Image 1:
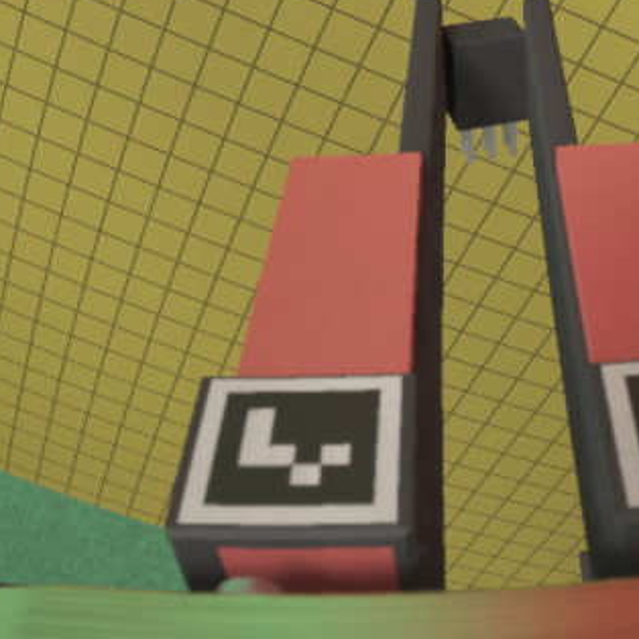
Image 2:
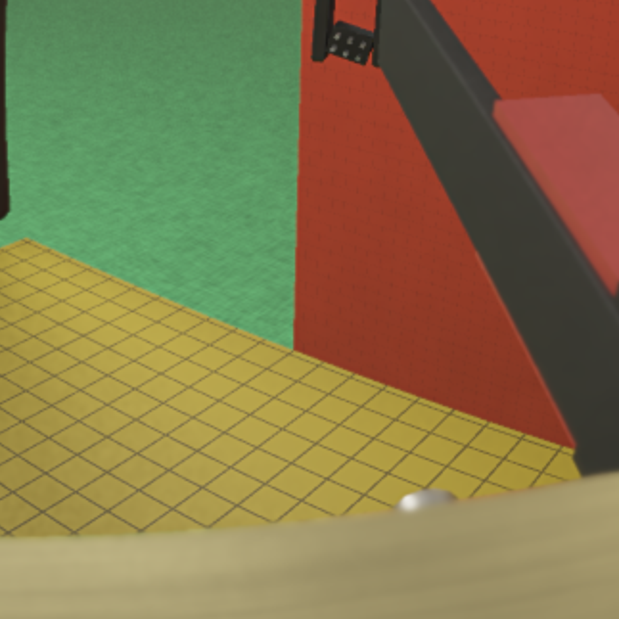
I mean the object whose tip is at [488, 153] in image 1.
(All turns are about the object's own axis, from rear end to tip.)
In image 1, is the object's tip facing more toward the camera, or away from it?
Away
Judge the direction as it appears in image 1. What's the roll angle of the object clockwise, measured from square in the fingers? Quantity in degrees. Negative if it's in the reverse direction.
-15
